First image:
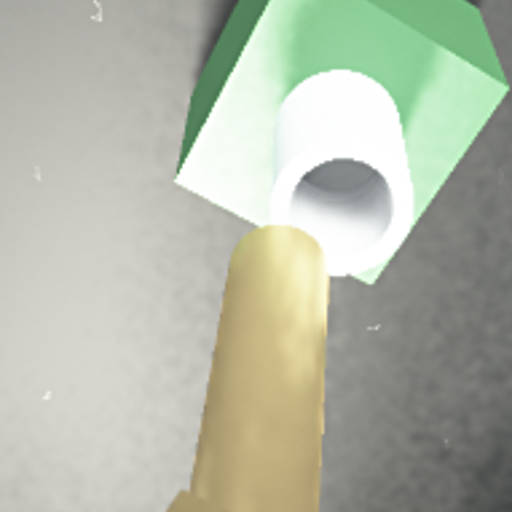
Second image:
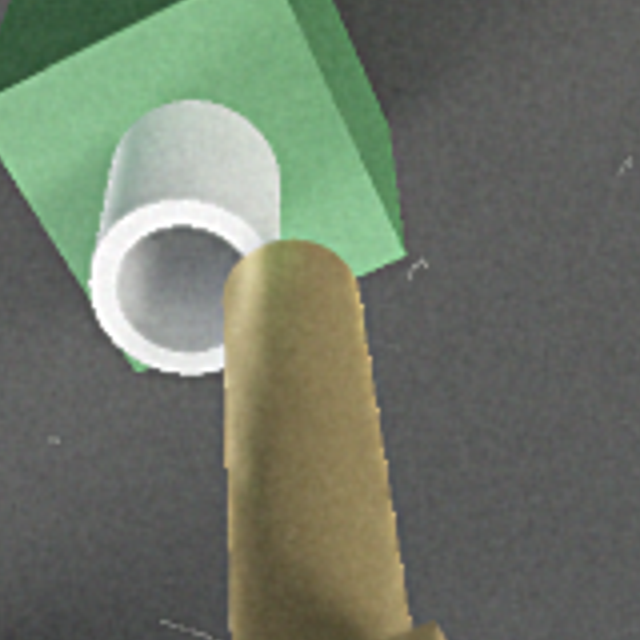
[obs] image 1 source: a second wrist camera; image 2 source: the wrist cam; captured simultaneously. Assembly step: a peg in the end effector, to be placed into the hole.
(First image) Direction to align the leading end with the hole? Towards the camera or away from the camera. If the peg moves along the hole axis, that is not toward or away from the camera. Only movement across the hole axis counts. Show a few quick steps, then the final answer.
The first image: leading end at [279, 265], hole at [341, 209]
The second image: leading end at [290, 294], hole at [185, 290]
Let g be the gap along the axis, d the offset away from the first image's camera, and s the offset to the right in the first image
s ≈ -7.1 mm
In the first image it looks 5.3 mm out along the axis: 0.42 g + 0.9 d + 0.06 s = 5.3
In the second image it looks -0.8 mm out along the axis: 0.47 g - 0.81 d - 0.36 s = -0.8
Solving: g = 2.1 mm, d = 5.4 mm
Final answer: Towards

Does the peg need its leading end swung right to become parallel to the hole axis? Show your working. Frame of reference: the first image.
Leading end at [279, 265]
30 mm back along its center line: [262, 420]
If it were straight, that would be at [276, 418]
The difference has a component of 13.7 px left
At about 10.64 px/mm, that's 13.7 / 10.64 = 1.3 mm
Its tail end leans asin(1.3 / 30) = 2° that way, so its leading end points right
Final answer: No
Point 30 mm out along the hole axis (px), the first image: [351, 355]
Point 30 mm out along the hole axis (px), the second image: [166, 498]
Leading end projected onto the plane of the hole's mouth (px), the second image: [290, 283]
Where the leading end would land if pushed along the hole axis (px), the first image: [279, 256]
